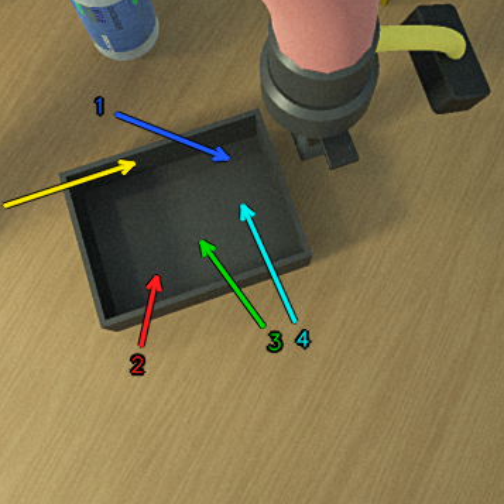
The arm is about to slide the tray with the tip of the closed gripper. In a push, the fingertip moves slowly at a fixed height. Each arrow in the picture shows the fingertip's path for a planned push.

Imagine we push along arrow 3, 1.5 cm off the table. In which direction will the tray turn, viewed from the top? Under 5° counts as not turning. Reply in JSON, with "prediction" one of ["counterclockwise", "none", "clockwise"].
{"prediction": "none"}

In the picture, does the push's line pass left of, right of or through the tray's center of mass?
Through it

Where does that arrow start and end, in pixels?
From [263, 326] to [202, 242]
